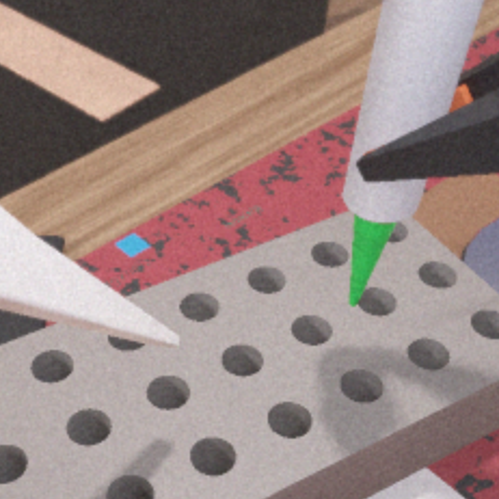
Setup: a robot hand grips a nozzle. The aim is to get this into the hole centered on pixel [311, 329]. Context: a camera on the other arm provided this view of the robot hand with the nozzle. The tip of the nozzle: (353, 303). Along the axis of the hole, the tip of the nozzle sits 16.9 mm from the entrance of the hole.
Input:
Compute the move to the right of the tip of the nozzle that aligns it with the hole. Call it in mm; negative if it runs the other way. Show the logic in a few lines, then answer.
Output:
Tip at (353, 303), hole at (311, 329)
Gap along the axis ≈ 16.9 mm
Pushed straight in, it lands at (341, 343)
Its miss has a component of 32.7 px to the right
Scale that way ≈ 3.35 px/mm
Offset = 32.7 / 3.35 = 9.8 mm
=> -9.8
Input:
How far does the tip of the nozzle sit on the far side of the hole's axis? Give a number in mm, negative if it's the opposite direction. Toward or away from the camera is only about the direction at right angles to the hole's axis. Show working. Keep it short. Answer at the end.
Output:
Tip at (353, 303), hole at (311, 329)
Gap along the axis ≈ 16.9 mm
Pushed straight in, it lands at (341, 343)
Its miss has a component of 7.0 px nearer to the camera
Scale that way ≈ 2.43 px/mm
Offset = 7.0 / 2.43 = 2.9 mm
=> -2.9
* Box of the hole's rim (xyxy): [291, 315, 332, 345]
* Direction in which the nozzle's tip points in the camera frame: [0.00, 0.56, 0.83]
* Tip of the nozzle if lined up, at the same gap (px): (320, 289)
